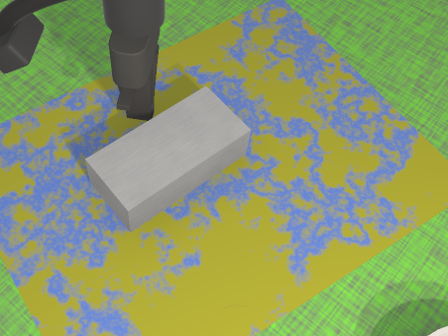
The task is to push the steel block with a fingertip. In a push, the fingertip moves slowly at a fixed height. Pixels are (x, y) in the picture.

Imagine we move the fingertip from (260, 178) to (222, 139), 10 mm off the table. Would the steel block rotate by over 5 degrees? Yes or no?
Yes
